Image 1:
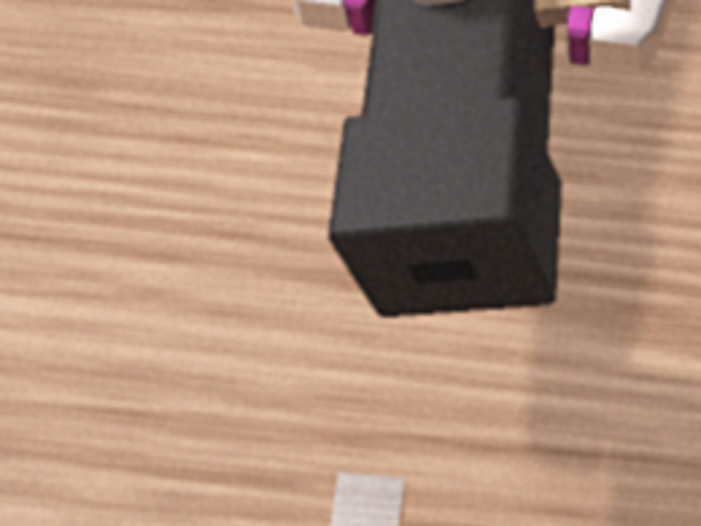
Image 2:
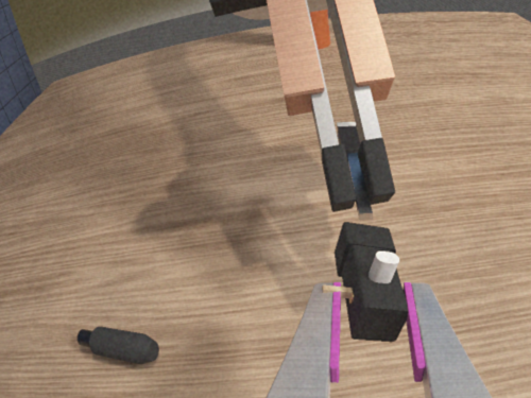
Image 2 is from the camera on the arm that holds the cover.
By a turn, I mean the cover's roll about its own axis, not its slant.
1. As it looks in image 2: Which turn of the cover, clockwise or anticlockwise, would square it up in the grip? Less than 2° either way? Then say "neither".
Anticlockwise

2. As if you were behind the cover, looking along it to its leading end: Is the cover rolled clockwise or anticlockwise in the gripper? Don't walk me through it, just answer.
Clockwise

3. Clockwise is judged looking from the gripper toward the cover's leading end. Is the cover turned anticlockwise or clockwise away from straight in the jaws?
Clockwise
